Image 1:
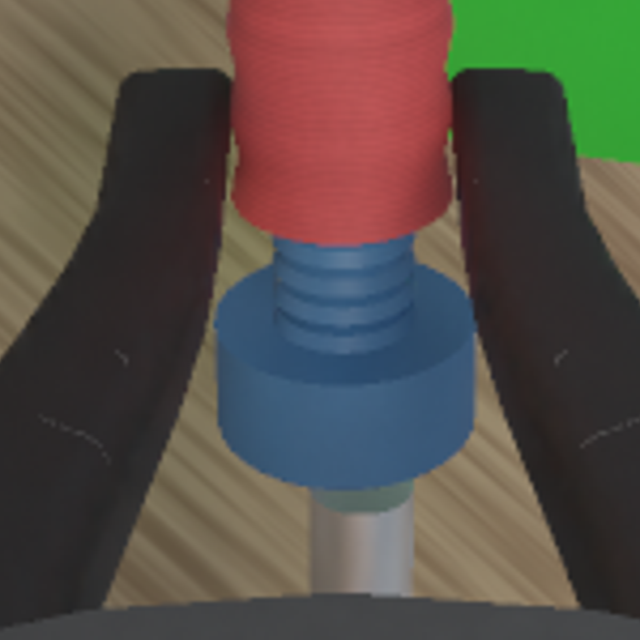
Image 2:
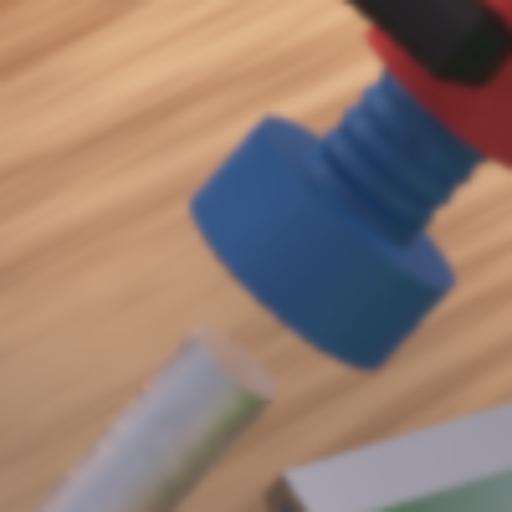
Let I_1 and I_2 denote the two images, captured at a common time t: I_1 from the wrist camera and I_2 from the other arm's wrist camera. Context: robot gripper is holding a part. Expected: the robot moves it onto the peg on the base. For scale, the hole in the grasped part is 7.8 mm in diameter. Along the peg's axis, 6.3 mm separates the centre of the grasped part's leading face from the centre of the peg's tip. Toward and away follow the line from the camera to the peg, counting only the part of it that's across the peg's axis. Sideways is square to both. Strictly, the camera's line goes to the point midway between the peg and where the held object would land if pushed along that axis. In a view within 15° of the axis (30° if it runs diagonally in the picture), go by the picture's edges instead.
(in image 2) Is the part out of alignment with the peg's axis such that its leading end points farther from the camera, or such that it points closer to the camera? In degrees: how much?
1 deg closer

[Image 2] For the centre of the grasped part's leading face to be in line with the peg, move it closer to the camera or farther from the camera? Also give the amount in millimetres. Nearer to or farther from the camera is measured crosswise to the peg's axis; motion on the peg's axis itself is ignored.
1.2 mm closer

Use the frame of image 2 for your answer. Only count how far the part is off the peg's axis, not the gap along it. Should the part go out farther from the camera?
No
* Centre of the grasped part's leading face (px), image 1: (346, 418)
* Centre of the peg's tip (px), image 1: (361, 483)
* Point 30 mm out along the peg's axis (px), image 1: (362, 105)
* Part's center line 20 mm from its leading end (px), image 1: (342, 162)
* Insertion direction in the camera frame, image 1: [0.00, 0.93, 0.38]
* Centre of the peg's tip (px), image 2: (236, 361)
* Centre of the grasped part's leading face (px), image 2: (283, 283)
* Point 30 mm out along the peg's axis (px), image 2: (509, 54)
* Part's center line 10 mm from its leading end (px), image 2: (374, 182)
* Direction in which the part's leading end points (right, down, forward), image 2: [-0.62, 0.76, 0.21]
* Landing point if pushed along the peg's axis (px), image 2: (228, 346)
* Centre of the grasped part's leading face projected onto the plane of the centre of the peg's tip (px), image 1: (346, 494)
